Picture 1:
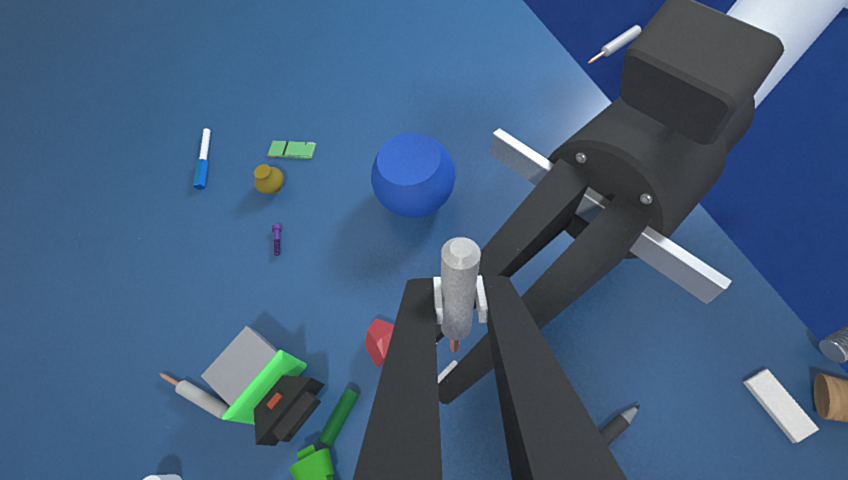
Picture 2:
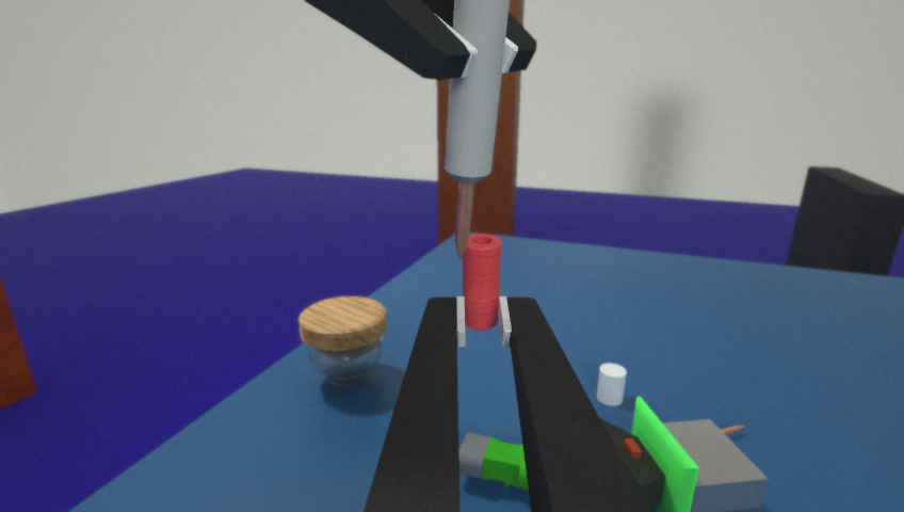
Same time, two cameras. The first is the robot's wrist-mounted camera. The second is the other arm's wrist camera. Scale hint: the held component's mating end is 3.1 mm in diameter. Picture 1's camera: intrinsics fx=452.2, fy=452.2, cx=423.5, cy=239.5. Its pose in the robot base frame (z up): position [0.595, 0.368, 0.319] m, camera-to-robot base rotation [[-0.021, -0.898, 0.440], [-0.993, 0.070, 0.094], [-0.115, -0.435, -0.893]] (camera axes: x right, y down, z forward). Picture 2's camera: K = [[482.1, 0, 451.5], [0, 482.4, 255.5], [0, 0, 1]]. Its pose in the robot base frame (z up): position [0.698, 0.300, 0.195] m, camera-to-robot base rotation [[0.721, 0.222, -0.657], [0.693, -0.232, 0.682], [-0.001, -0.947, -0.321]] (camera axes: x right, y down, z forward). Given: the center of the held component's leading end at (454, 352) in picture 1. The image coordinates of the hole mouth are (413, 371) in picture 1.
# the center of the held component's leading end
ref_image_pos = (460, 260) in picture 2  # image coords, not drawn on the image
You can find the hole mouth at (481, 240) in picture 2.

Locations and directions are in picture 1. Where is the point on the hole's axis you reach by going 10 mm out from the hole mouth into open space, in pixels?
(412, 363)
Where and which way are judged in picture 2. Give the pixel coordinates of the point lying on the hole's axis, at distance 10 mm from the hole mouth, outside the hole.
(482, 202)
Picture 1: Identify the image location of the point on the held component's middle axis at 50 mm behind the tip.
(459, 277)
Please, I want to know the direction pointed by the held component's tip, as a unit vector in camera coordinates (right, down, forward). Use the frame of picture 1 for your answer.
[0.03, 0.59, 0.81]
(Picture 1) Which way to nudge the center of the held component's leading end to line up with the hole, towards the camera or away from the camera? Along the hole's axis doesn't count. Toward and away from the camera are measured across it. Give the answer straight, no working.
towards
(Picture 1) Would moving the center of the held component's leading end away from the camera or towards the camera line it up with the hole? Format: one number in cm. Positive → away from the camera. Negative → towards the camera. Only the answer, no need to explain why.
-0.6
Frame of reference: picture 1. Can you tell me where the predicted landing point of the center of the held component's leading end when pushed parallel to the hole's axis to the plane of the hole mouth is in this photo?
(453, 354)
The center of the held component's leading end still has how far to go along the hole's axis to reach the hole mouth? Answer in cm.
0.2 cm
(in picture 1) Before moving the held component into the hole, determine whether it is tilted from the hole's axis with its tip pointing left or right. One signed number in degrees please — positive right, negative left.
-0.1
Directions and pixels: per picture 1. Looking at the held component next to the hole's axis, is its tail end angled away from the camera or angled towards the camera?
away
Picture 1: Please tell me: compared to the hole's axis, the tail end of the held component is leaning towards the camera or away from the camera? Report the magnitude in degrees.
away, 5.7°
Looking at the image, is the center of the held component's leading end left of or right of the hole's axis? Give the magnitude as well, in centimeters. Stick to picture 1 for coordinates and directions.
right, 1.4 cm
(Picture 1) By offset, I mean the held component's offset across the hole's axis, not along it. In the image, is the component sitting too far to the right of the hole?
Yes
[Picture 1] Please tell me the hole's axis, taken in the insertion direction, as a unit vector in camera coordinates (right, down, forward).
[0.03, 0.51, 0.86]
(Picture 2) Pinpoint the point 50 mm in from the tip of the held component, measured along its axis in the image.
(481, 7)
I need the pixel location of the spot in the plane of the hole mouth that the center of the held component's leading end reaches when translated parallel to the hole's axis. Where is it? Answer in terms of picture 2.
(460, 266)
